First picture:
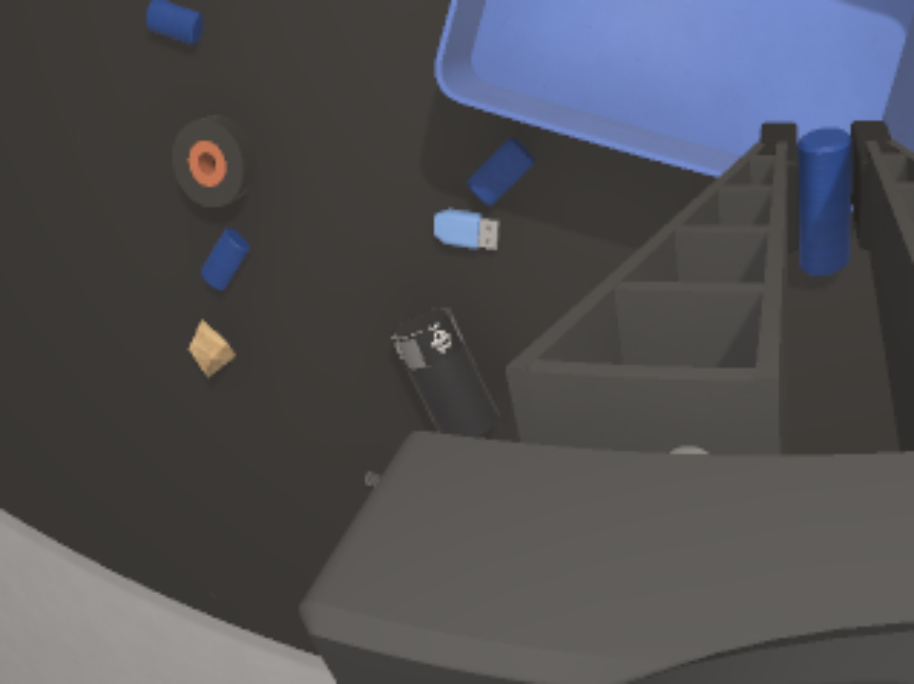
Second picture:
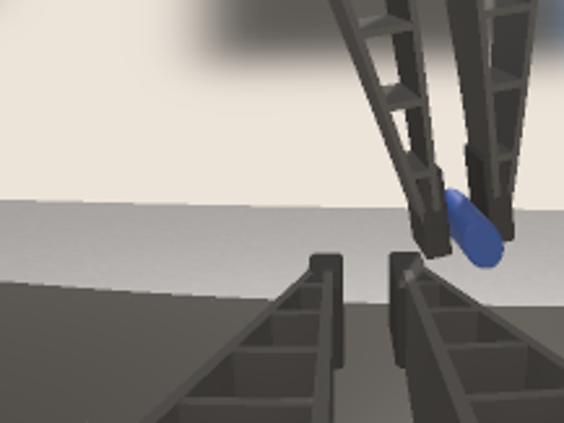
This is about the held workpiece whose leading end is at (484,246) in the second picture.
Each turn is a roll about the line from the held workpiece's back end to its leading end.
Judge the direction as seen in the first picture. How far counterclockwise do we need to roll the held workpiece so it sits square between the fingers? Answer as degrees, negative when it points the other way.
+19
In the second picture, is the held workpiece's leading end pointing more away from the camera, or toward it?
toward
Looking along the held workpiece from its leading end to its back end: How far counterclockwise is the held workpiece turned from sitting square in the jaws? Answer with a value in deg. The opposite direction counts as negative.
+19
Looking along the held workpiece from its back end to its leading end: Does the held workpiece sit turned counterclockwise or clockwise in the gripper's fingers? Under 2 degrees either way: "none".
clockwise
